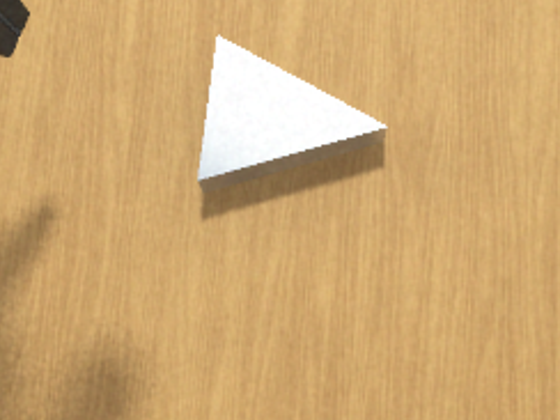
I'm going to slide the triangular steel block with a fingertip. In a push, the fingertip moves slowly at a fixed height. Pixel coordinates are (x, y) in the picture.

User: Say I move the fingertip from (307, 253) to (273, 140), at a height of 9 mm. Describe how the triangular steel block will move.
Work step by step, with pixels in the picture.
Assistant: In the picture, it goes mostly up.
The center of mass is at (268, 121).
The push's line passes through the center of mass.
Pushing up, through the center of mass, slides it with almost no turn.
Answer: It slides along with almost no turn.
